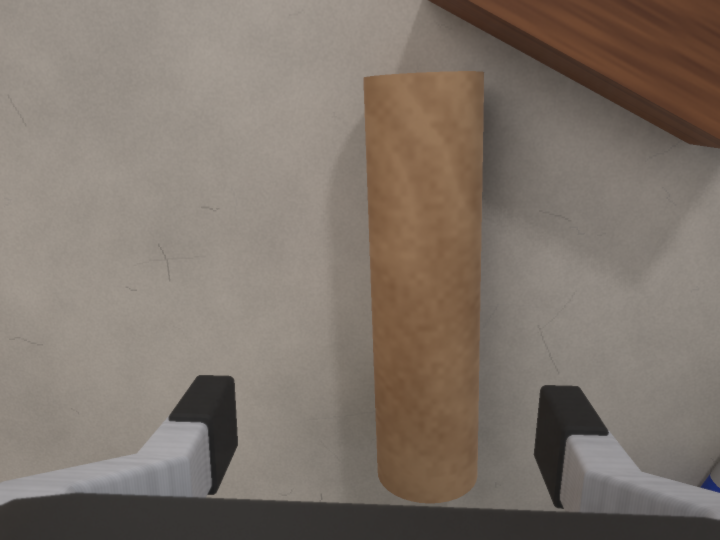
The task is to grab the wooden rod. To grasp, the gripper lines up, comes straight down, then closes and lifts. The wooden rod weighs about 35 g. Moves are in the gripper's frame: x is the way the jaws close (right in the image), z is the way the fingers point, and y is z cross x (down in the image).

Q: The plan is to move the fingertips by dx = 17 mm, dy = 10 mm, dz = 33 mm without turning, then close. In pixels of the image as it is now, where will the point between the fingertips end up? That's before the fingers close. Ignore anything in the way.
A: [449, 390]

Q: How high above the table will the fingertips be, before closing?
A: 10 mm

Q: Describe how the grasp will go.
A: It's held firmly, and lifts cleanly.
